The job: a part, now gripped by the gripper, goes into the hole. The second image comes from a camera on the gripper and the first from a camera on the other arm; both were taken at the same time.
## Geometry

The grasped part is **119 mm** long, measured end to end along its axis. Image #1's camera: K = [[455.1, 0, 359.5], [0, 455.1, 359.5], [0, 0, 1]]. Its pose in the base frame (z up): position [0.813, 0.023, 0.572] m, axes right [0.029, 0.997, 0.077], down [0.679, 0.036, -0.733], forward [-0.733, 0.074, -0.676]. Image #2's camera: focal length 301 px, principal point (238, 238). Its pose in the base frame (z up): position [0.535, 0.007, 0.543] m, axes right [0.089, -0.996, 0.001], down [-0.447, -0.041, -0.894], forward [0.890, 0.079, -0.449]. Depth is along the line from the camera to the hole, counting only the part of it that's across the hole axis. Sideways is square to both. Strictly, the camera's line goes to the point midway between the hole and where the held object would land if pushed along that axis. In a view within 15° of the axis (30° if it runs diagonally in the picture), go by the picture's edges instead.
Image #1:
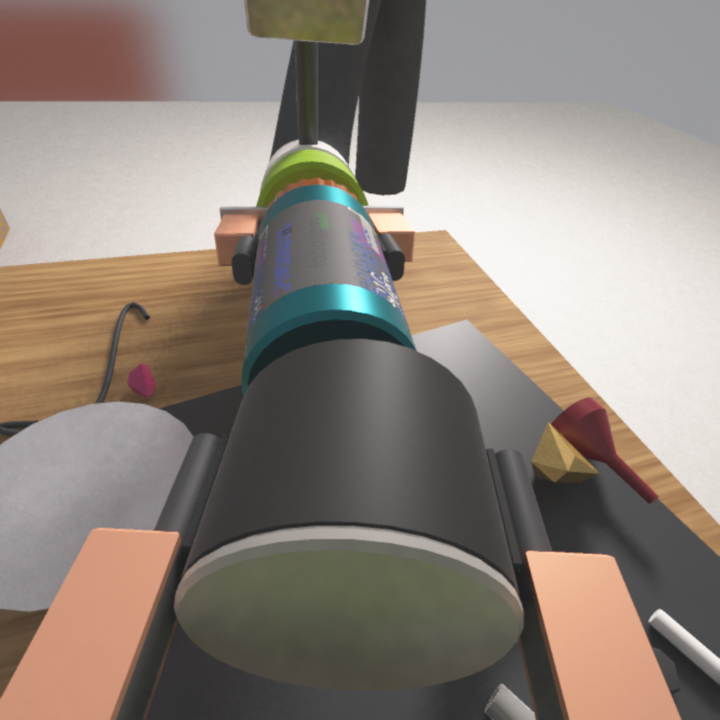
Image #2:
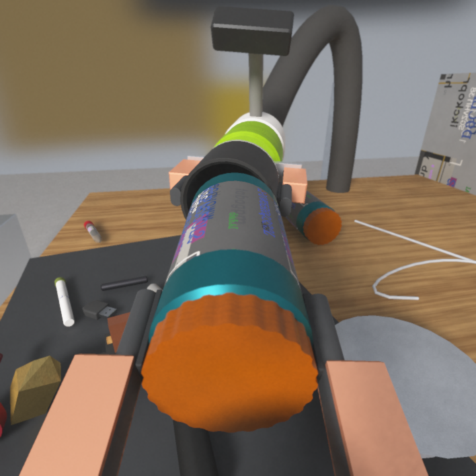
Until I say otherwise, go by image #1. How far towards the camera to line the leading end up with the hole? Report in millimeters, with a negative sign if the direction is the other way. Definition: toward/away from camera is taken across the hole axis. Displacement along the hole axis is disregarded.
-2
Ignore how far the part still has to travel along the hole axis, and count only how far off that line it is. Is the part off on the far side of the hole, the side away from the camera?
No
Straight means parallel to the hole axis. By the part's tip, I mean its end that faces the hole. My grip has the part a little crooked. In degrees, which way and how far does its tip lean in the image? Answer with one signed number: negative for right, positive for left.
-9°
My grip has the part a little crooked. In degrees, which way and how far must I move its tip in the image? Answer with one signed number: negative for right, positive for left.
9°
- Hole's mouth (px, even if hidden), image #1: (358, 433)
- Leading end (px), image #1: (333, 389)
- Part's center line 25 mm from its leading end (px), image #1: (328, 341)
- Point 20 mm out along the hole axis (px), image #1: (360, 386)
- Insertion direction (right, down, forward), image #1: [-0.04, 0.63, -0.78]
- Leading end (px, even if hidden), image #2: (234, 214)
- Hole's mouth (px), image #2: (226, 206)
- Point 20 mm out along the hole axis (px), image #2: (220, 219)
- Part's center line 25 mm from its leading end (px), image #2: (234, 233)
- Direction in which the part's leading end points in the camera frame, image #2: [0.00, -0.51, 0.86]
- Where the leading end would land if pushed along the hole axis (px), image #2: (238, 204)
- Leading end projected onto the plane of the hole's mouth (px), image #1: (329, 426)
